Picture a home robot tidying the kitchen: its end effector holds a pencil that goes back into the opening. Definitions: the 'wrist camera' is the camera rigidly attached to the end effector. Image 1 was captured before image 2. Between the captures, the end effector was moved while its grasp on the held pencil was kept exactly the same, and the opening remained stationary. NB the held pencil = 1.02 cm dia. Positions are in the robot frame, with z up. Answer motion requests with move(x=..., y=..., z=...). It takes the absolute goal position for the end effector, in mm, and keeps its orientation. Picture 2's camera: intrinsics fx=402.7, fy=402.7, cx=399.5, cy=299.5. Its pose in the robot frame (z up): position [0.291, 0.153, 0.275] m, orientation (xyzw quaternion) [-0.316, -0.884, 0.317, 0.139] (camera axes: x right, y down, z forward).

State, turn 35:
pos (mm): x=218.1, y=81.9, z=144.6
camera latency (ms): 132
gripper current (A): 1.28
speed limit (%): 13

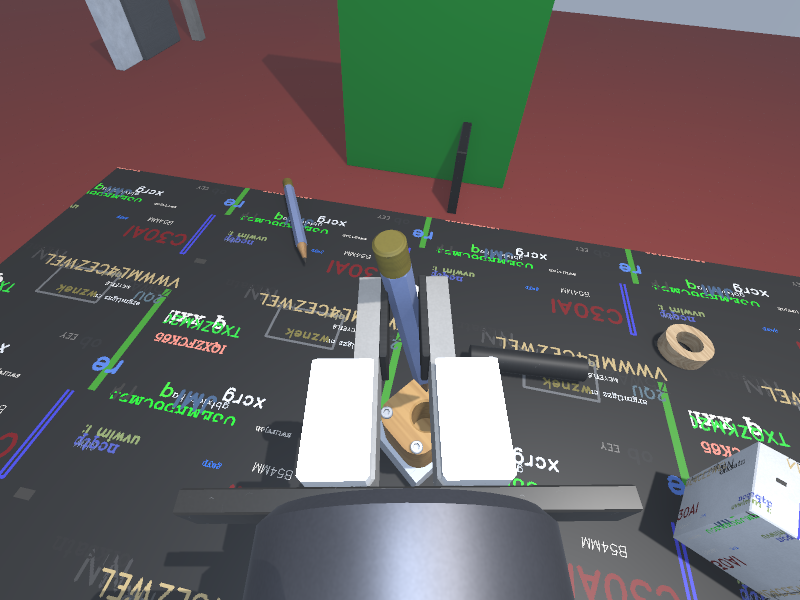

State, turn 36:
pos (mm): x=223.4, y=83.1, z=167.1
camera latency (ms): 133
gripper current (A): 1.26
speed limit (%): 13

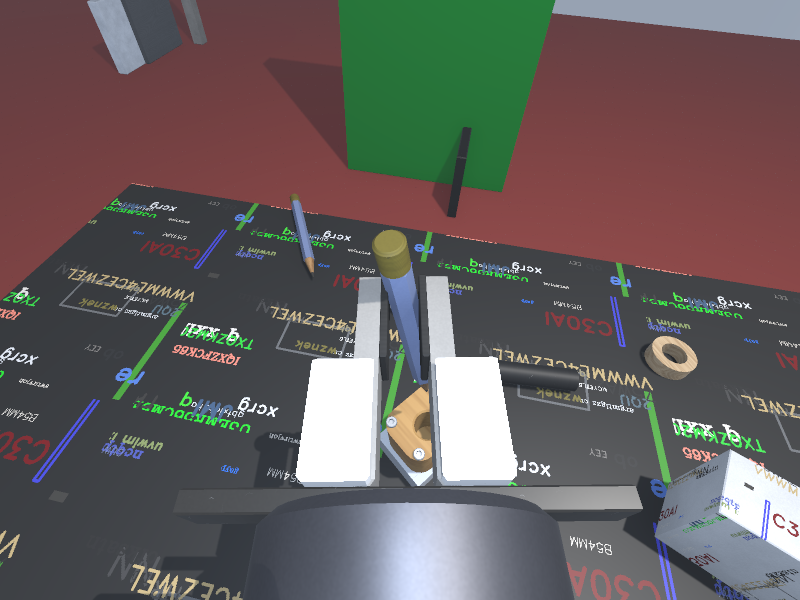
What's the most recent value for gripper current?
1.26 A

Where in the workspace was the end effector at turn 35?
x=218.1, y=81.9, z=144.6

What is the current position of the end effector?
x=223.4, y=83.1, z=167.1

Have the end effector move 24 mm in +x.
move(x=247.4, y=83.1, z=167.1)
